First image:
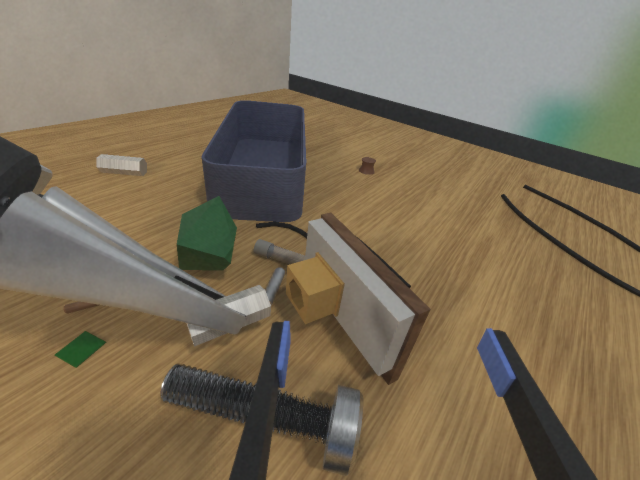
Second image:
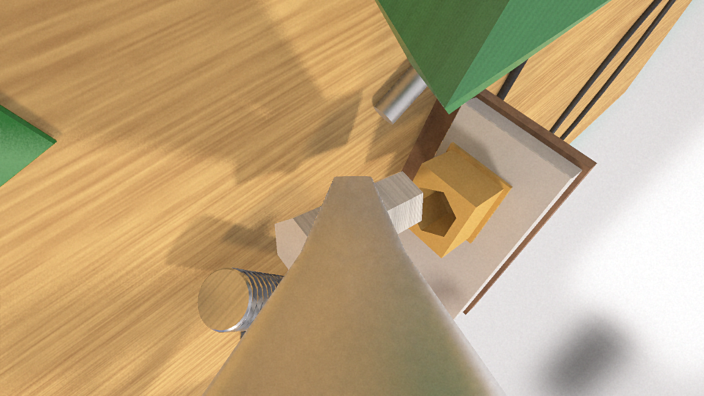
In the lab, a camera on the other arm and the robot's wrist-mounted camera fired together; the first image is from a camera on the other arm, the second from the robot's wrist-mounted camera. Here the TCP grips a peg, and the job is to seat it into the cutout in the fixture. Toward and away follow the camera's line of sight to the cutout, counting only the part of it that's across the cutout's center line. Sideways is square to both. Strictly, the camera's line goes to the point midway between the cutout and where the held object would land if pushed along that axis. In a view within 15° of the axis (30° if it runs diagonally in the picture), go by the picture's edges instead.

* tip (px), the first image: [264, 300]
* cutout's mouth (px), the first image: [296, 294]
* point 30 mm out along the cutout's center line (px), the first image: [251, 309]
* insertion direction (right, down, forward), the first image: [0.86, -0.23, 0.45]
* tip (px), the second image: [401, 198]
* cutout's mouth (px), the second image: [431, 212]
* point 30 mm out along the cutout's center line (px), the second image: [383, 241]
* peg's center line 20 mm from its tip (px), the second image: [362, 218]
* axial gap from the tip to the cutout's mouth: 18 mm
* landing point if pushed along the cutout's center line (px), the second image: [429, 184]
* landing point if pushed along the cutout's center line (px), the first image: [289, 292]

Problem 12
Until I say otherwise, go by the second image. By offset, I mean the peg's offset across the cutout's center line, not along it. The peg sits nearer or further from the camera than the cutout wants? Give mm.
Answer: Nearer, 6 mm.

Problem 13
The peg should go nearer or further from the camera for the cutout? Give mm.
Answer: Further, 6 mm.

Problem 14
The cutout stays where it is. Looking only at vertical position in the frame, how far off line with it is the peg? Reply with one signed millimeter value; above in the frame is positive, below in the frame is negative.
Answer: +10 mm

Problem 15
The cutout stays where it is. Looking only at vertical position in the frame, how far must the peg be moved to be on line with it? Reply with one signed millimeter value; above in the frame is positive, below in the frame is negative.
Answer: -10 mm

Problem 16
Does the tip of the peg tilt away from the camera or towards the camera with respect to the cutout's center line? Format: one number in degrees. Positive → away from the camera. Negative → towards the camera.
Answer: -2

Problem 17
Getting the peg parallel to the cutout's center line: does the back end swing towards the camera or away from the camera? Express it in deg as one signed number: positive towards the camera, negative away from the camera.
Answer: 2

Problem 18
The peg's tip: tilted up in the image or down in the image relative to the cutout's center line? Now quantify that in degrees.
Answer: 1° down
